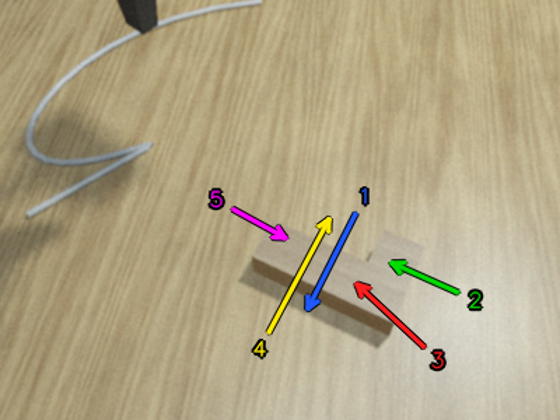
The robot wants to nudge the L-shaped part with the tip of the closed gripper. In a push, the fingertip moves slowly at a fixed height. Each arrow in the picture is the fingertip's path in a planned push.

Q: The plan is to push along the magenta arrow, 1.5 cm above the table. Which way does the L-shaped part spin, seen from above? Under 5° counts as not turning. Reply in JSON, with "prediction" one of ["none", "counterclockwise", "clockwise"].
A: {"prediction": "none"}
